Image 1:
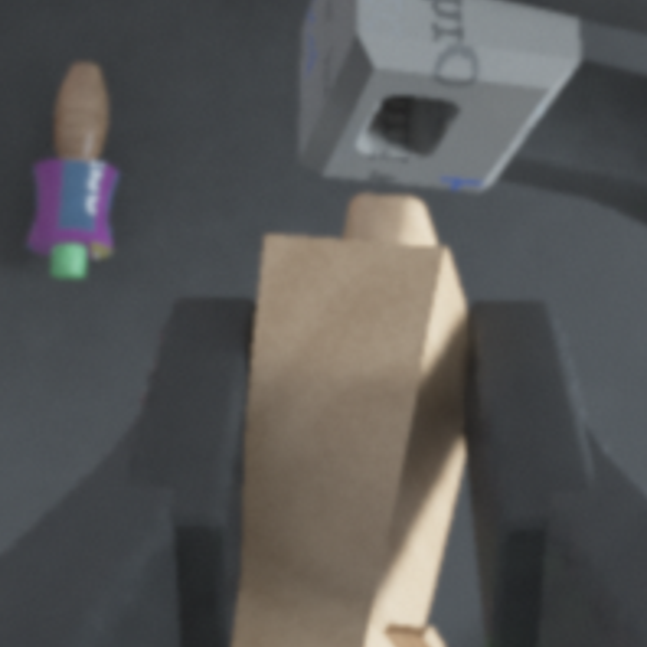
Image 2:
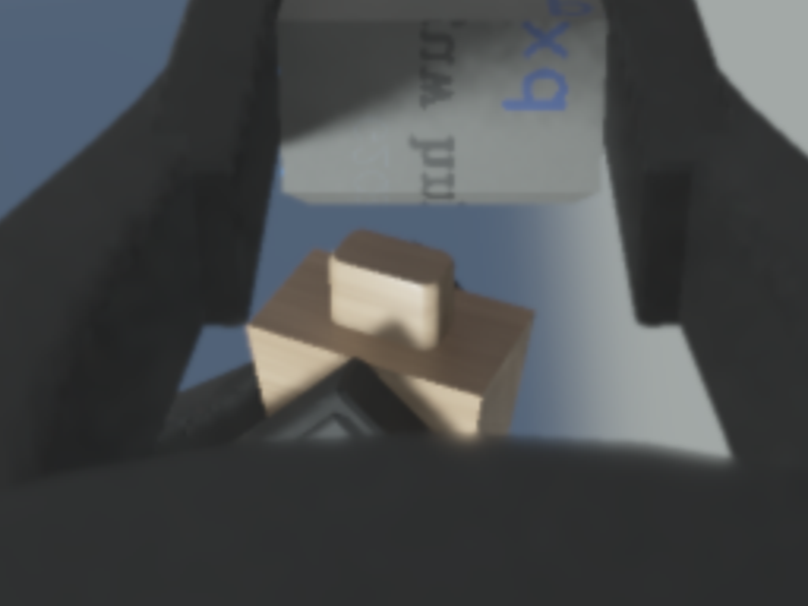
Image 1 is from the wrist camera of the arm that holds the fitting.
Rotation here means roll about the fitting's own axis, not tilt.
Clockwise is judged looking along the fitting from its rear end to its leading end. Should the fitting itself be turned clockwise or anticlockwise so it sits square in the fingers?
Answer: Clockwise

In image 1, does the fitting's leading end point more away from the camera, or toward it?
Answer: Away
